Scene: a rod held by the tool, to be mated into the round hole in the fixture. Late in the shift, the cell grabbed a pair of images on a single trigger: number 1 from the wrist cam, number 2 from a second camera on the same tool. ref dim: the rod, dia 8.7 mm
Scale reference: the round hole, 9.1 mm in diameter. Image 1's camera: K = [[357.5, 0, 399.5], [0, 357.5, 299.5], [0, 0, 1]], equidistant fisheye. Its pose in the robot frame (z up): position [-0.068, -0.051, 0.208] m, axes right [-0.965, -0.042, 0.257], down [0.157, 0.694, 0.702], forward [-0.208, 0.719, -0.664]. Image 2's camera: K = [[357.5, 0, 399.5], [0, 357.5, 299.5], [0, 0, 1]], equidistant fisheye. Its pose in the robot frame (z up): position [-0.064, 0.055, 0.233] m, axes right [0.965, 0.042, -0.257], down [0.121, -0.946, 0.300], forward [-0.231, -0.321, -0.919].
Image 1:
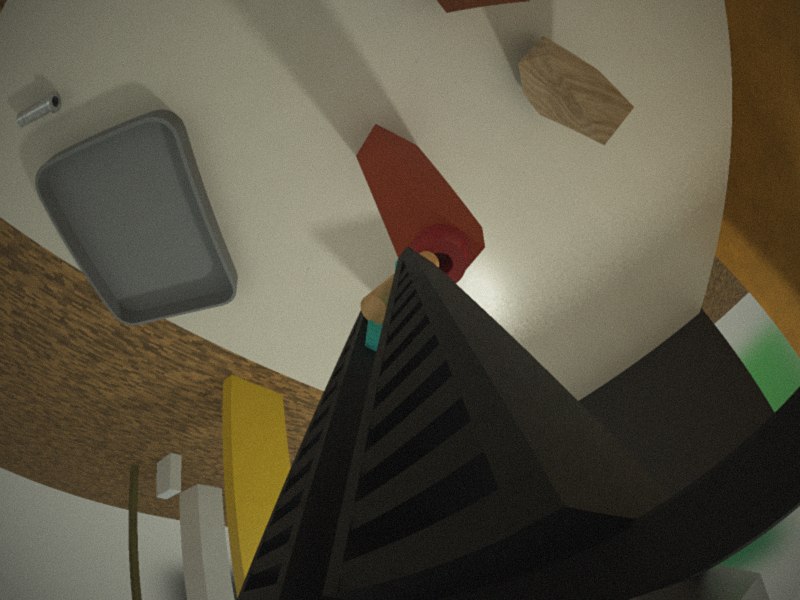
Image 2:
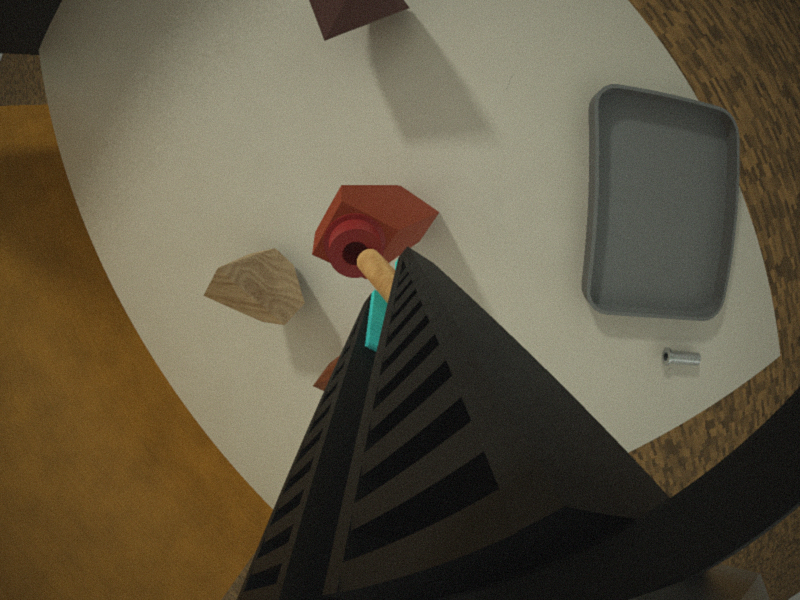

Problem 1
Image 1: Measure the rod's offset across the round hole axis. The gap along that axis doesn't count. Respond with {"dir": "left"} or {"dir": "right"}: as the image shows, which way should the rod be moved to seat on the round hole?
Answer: {"dir": "right"}
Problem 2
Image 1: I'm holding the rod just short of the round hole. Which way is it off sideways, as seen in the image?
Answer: Left.
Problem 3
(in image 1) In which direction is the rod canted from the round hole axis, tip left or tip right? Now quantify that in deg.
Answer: right, 18°
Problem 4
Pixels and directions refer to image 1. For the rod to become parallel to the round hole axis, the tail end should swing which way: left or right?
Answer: right
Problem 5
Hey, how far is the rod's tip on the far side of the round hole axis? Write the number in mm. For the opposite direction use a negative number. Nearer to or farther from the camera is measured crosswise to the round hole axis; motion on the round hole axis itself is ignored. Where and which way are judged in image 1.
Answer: -1.0
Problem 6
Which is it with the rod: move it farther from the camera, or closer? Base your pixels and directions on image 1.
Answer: Move it farther from the camera, 1.0 mm.
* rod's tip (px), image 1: (427, 262)
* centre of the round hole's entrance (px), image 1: (439, 264)
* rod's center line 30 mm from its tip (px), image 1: (385, 300)
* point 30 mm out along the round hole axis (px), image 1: (432, 309)
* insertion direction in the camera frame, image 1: [0.16, -0.51, 0.84]
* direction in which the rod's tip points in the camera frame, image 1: [0.46, -0.43, 0.78]
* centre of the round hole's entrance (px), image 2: (355, 254)
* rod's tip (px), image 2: (368, 260)
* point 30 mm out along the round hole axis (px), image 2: (361, 301)
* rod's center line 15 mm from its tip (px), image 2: (386, 280)
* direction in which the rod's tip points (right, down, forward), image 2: [-0.46, -0.52, 0.72]
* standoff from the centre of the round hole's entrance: 2.5 mm
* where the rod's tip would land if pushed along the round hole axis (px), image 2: (367, 257)
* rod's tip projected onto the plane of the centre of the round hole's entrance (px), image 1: (428, 259)
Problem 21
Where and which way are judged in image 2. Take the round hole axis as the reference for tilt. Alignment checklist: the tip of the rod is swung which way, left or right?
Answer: left
